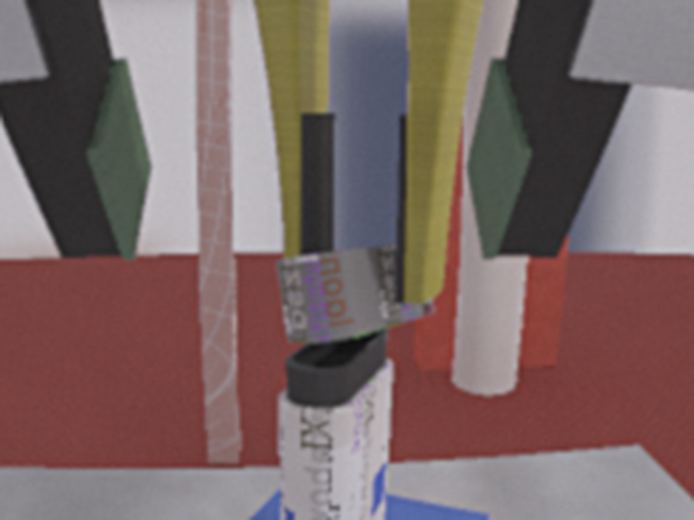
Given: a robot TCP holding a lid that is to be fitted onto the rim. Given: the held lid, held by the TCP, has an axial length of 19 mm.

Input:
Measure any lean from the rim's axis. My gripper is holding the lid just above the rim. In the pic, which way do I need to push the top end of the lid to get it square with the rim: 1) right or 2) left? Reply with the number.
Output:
1

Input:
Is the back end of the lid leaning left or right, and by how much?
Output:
Left, 9°

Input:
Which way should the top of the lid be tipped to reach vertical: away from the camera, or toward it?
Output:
toward

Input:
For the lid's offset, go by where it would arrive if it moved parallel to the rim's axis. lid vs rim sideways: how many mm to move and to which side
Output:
6.6 mm, left

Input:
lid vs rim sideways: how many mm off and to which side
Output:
6.6 mm, right

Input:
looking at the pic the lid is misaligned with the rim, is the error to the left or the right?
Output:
to the right

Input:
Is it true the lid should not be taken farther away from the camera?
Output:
No

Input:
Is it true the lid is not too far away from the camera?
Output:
Yes

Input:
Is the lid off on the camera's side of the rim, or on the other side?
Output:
the camera's side
